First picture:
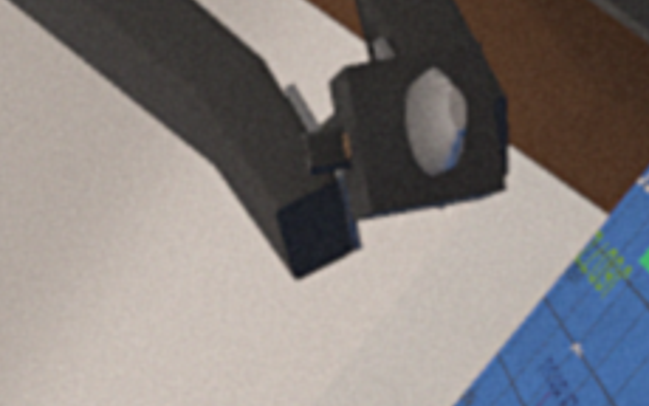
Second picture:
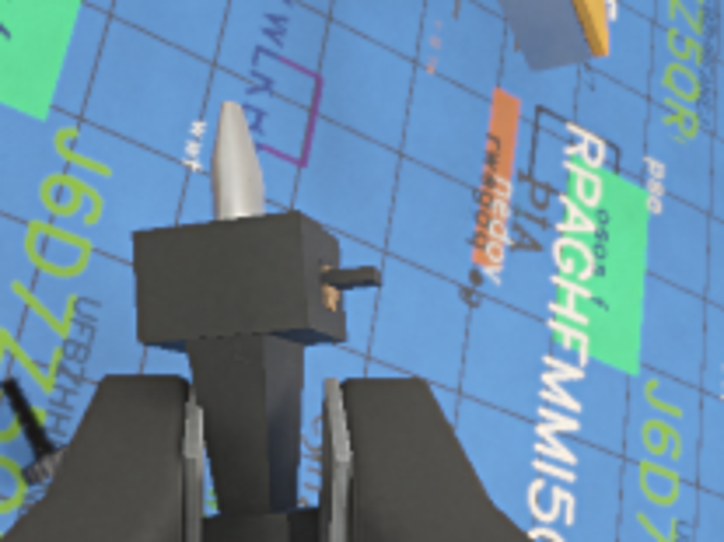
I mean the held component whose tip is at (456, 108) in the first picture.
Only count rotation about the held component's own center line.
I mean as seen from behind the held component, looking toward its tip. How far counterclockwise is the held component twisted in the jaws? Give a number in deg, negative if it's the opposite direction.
16

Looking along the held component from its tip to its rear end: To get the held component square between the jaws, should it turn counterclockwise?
Yes
